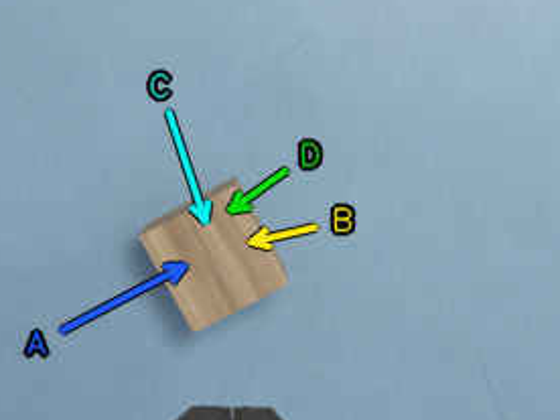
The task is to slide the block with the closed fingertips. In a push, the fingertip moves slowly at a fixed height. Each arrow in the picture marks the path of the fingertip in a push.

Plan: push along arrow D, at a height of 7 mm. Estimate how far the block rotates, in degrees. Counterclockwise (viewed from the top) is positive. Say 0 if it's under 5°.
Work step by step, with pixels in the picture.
The push goes from [285, 170] to [230, 210].
In the picture, it goes mostly left.
The center of mass is at [215, 253].
The push's line passes above the center of mass.
Pushing left, above the center of mass, turns it counterclockwise.
Answer: 19
